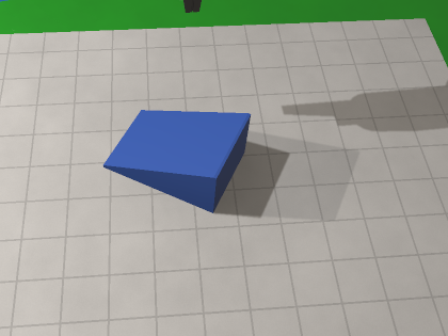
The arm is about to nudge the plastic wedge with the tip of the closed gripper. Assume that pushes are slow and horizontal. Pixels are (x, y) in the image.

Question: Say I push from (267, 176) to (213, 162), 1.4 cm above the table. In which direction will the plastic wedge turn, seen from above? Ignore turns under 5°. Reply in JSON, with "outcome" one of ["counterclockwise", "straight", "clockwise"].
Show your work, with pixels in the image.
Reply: In the image, it goes mostly left.
The center of mass is at (190, 154).
The push's line passes through the center of mass.
Pushing left, through the center of mass, slides it with almost no turn.
Answer: {"outcome": "straight"}
